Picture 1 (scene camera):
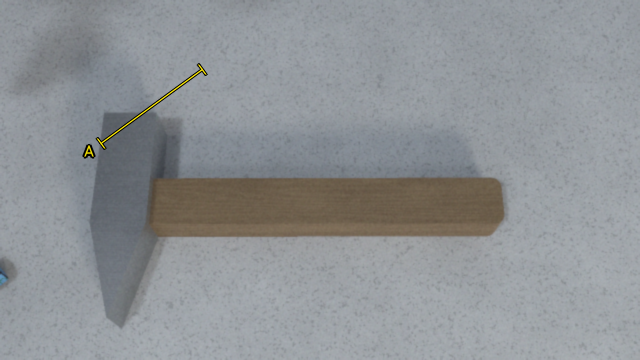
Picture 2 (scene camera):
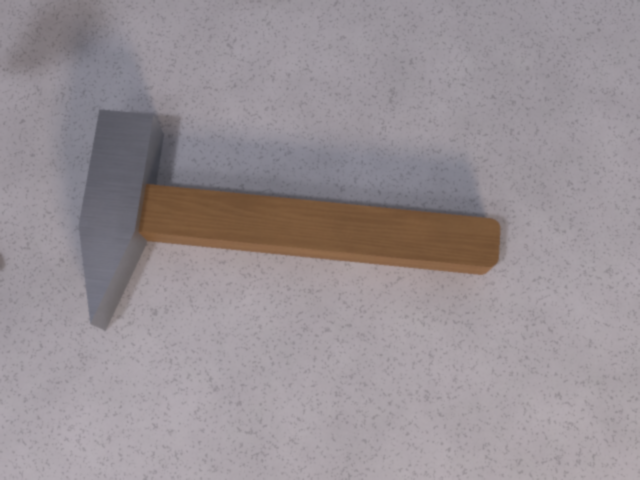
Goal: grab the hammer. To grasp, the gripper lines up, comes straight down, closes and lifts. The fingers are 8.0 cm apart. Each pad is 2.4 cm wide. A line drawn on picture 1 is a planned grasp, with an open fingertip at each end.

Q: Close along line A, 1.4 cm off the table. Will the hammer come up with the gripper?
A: No.
